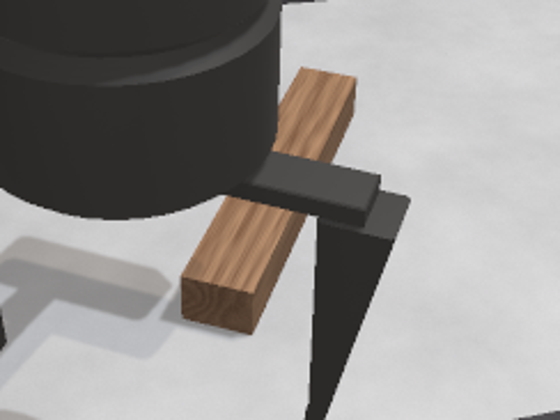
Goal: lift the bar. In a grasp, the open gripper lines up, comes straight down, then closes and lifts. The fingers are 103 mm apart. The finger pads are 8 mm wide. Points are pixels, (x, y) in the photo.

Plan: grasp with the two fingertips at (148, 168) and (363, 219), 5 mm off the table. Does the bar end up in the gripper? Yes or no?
Yes
